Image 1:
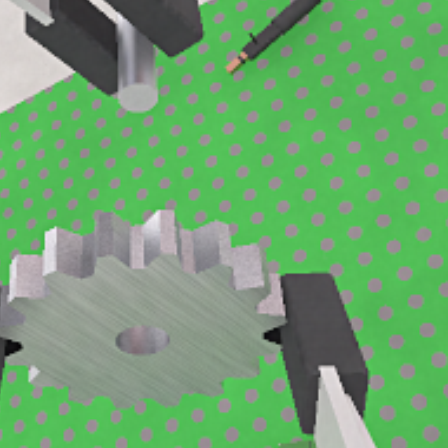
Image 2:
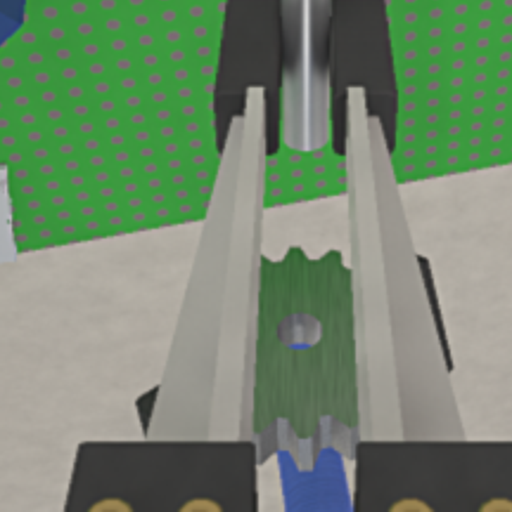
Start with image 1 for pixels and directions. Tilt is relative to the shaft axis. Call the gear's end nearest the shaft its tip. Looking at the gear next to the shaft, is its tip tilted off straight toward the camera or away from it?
Its tip is tilted off away from the camera.

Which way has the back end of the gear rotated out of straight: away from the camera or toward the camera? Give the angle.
Toward the camera, 2°

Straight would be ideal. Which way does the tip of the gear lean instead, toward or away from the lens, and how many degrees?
Away from the lens, 2°

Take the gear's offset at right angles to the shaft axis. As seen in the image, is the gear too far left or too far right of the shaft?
Too far left

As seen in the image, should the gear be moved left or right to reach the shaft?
Right

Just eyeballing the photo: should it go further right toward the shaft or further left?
It should go further right.

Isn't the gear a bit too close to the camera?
No
